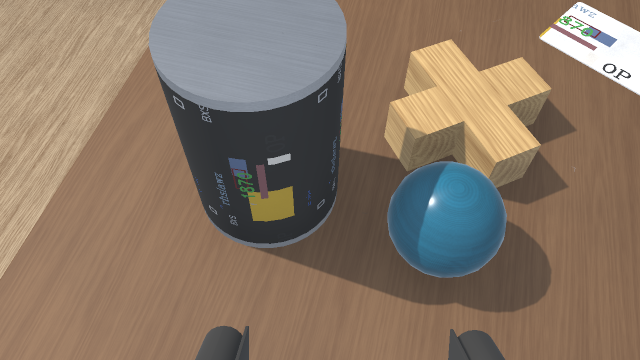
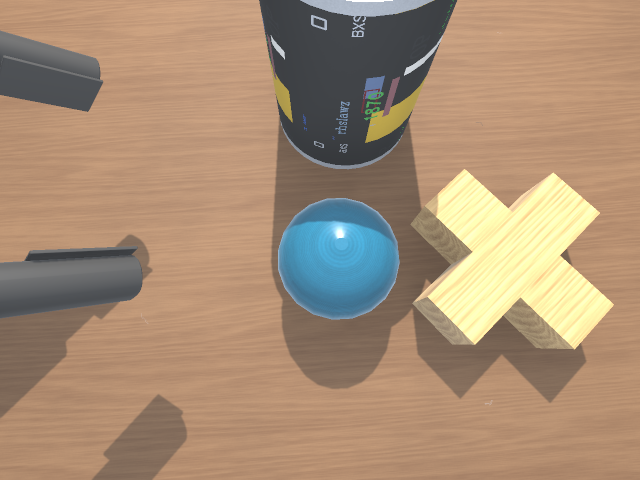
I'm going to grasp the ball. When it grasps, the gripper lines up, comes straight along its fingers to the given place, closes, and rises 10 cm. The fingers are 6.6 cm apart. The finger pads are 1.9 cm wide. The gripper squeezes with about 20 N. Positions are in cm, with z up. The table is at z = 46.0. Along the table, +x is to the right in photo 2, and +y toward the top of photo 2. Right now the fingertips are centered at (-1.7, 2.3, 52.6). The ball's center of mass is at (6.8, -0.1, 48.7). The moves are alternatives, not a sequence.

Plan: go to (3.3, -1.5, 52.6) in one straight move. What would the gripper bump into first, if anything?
Nothing

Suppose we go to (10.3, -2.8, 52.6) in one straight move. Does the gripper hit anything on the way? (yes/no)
no

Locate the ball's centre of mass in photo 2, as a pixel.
(338, 258)

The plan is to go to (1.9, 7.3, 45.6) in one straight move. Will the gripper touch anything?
Yes.

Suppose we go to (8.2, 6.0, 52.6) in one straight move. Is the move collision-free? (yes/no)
no

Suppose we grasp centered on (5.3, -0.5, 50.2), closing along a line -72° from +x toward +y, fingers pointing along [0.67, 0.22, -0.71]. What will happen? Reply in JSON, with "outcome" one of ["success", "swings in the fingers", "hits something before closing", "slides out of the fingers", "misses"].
{"outcome": "slides out of the fingers"}

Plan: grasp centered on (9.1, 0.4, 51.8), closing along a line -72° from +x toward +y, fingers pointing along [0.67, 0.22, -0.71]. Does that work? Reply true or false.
false

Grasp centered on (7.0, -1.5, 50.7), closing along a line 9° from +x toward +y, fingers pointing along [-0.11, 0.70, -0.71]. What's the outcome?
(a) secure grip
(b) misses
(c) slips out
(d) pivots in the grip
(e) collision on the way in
c

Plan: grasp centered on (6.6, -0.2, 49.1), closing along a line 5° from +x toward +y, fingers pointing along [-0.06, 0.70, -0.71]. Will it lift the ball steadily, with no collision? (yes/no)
yes

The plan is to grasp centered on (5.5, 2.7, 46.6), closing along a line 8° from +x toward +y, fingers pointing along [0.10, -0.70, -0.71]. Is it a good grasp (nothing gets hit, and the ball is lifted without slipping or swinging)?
No

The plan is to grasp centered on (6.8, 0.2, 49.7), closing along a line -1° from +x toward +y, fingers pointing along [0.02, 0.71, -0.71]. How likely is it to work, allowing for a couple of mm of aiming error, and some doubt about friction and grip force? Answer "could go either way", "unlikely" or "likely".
likely

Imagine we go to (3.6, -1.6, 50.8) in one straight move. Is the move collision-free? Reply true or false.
true
